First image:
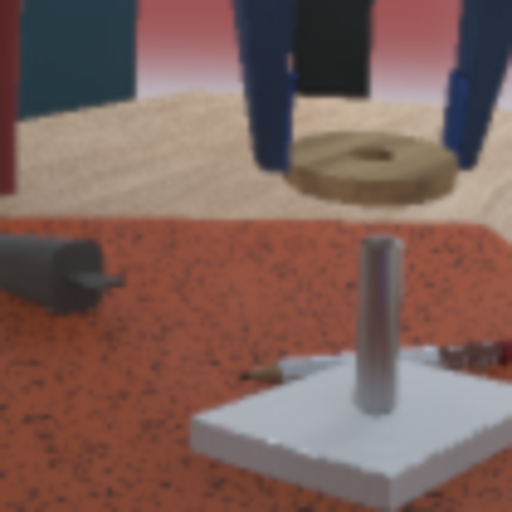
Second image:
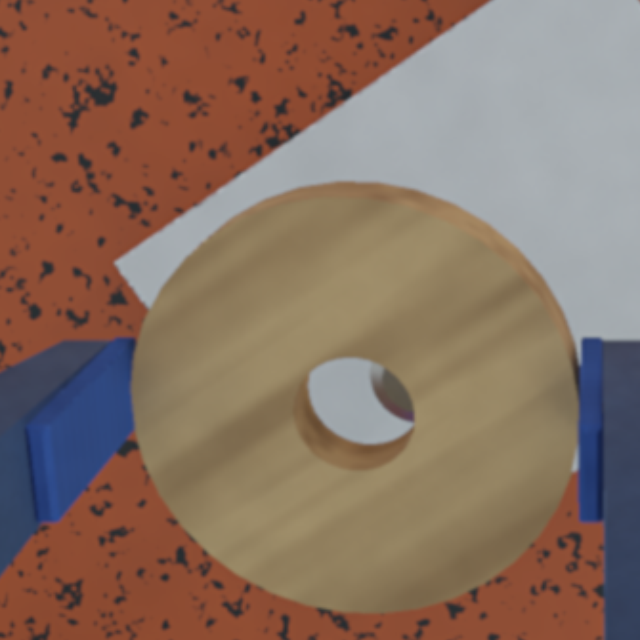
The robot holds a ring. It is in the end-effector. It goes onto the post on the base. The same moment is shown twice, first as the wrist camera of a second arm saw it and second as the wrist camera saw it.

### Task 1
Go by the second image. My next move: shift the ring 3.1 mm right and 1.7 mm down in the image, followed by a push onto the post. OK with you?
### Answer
No. Tilt the ring's tail end 2.5° right and 9.2° up in the image, pivoting on its leading end. Then make that move, and push it straight on.

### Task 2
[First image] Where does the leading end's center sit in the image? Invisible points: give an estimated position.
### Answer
(369, 179)

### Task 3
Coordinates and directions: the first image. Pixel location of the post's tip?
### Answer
(382, 236)

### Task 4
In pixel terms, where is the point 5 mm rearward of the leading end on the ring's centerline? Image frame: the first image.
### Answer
(370, 158)

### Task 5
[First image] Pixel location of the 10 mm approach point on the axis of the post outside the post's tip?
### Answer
(383, 194)

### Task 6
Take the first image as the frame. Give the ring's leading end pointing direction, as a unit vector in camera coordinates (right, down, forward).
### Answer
[-0.09, 0.93, 0.35]

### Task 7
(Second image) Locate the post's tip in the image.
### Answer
(417, 378)

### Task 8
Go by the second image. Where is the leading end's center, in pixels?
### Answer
(366, 390)

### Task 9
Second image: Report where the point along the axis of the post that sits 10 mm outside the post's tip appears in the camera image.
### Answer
(405, 400)

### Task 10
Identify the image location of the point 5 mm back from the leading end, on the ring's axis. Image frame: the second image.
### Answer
(356, 410)

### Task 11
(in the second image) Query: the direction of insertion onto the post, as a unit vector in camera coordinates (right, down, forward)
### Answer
[0.00, -0.16, 0.99]

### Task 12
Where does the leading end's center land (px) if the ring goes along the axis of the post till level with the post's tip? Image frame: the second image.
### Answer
(387, 361)

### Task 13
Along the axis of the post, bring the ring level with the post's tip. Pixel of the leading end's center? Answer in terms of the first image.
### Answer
(366, 235)

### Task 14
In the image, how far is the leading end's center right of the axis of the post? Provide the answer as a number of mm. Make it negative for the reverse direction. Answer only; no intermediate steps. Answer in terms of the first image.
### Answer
-3.5

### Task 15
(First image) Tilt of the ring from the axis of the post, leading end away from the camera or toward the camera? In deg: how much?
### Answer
away, 9.4°

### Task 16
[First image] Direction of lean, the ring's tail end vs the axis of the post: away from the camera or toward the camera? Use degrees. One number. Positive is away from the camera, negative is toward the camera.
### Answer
-9.4
